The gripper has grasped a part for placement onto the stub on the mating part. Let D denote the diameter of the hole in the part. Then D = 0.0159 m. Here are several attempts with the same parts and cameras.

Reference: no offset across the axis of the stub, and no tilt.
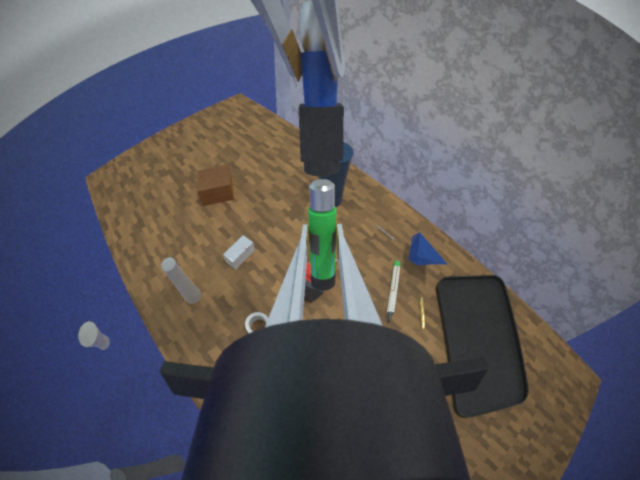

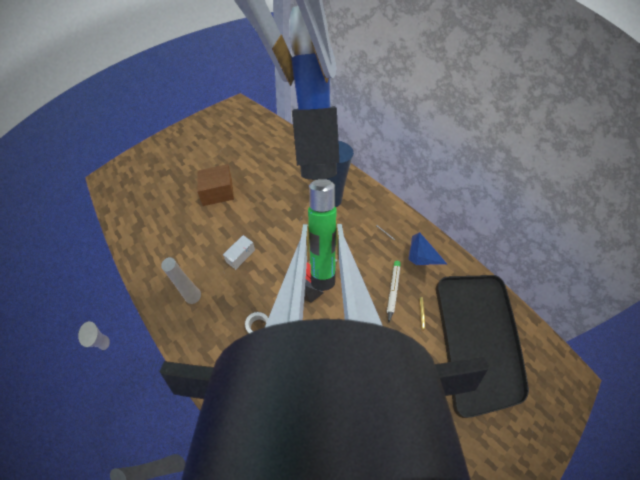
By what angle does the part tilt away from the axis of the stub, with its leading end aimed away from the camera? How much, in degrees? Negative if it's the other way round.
-4.4
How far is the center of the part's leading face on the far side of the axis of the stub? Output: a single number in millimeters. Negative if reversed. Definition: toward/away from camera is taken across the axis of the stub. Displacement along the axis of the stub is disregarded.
-3
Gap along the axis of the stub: 6 mm

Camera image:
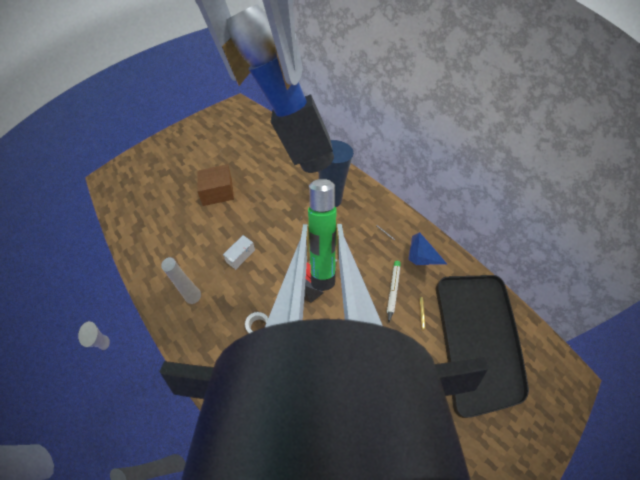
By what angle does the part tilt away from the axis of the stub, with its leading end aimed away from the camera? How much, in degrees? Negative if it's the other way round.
16.7
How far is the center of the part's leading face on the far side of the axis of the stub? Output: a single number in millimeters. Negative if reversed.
5
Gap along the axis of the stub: 12 mm

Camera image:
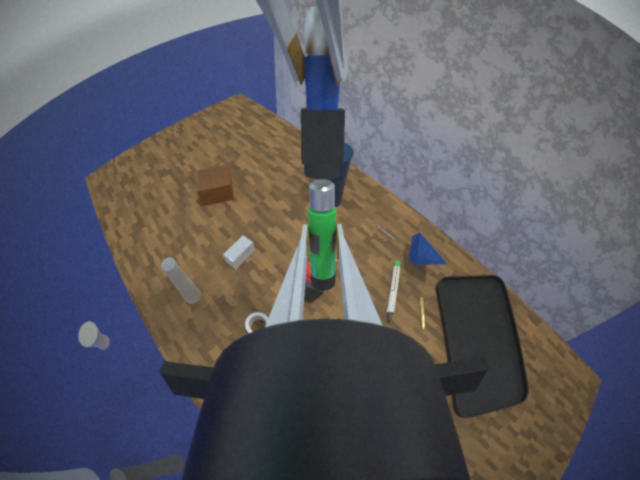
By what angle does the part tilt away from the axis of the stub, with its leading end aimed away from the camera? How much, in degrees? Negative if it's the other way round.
-3.2
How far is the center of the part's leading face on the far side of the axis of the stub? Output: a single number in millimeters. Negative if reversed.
0
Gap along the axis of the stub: 6 mm

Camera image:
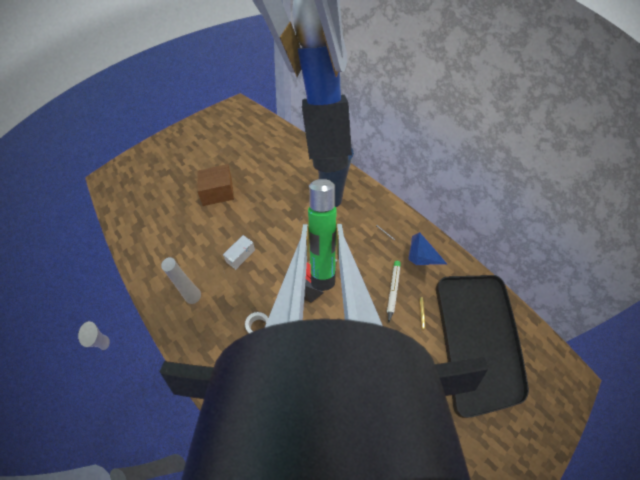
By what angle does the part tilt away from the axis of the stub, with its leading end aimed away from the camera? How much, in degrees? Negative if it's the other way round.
9.1
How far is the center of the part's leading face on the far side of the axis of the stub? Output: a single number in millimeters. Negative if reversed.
1
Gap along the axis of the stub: 12 mm

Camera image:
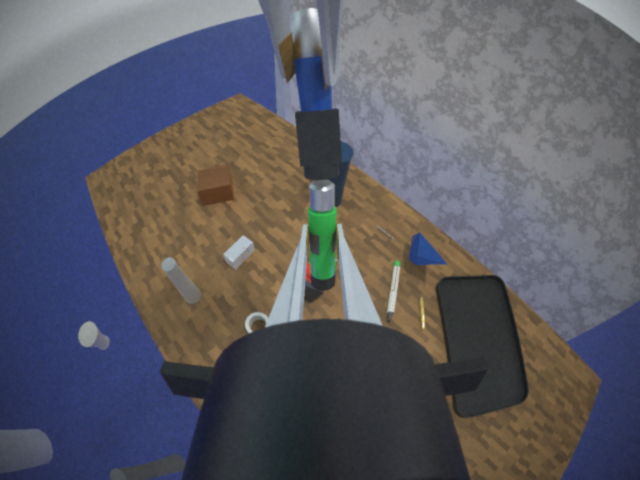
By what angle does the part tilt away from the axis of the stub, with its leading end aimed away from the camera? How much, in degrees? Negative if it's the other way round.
-5.3
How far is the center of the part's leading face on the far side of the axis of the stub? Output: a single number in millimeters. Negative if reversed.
0
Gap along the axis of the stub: 5 mm

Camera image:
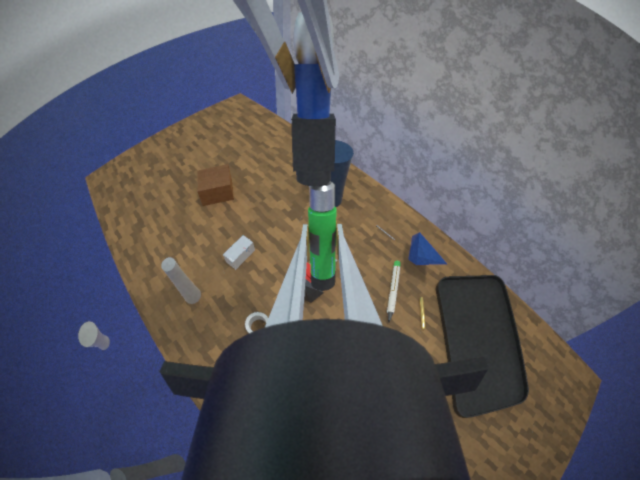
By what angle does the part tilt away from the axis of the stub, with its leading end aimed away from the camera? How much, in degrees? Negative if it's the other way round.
2.0
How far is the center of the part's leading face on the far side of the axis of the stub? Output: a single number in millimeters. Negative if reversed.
2
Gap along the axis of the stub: 2 mm
